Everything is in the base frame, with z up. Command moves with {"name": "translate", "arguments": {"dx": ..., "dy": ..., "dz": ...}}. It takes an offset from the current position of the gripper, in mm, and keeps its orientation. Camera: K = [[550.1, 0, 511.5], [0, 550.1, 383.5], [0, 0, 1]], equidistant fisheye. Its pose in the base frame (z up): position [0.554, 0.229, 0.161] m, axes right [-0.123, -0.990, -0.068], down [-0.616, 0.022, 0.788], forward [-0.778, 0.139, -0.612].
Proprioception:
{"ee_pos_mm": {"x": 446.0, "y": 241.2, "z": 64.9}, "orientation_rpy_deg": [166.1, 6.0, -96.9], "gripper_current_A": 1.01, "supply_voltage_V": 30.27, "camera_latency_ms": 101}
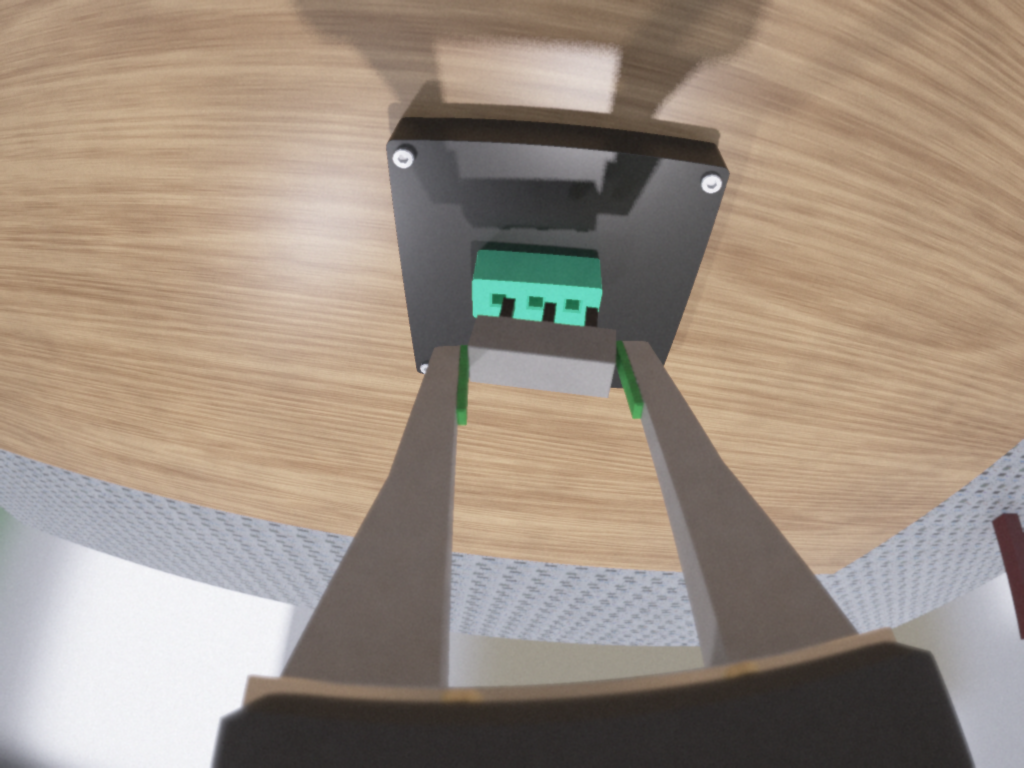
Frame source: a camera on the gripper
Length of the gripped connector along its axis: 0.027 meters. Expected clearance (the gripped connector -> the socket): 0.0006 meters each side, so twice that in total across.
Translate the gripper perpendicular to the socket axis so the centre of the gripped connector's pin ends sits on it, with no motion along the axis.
{"name": "translate", "arguments": {"dx": -11.5, "dy": 5.8, "dz": 0.0}}
